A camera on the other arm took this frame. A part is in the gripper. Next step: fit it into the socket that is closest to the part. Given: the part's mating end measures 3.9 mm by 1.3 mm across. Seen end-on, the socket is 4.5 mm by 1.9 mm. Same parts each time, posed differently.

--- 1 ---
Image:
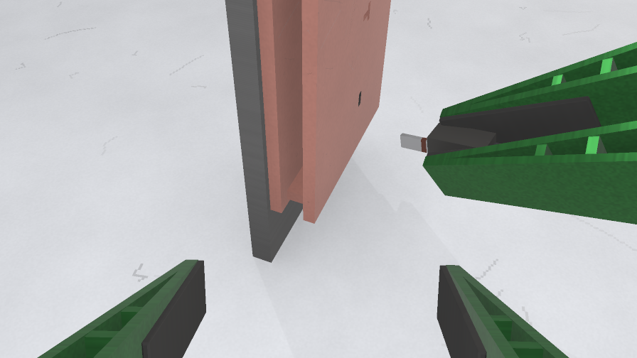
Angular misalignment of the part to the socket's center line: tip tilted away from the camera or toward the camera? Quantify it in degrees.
away, 17°
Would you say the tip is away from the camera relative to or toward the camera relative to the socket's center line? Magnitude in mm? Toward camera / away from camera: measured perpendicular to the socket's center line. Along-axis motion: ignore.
toward, 0.8 mm

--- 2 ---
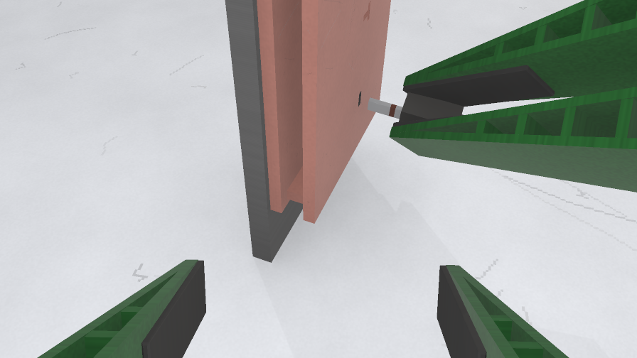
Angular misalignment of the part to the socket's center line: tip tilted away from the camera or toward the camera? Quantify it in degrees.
toward, 6°
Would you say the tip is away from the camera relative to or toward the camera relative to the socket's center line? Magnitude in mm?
toward, 0.8 mm

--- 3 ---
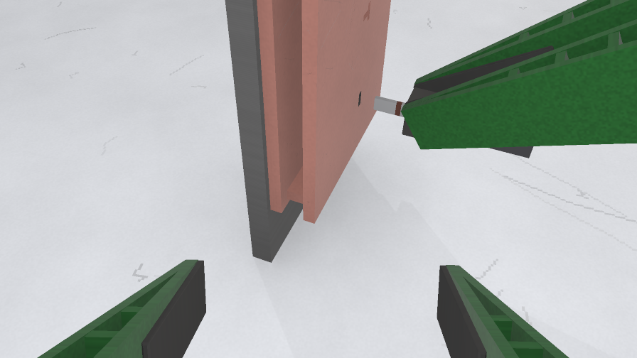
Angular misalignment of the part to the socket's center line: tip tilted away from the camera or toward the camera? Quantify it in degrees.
0°
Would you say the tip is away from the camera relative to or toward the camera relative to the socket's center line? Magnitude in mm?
0.0 mm

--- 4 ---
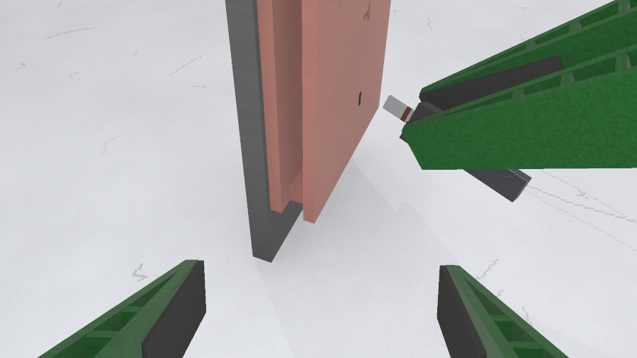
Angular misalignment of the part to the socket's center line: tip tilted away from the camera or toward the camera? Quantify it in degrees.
away, 11°
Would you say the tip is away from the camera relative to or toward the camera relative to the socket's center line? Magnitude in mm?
away, 0.7 mm
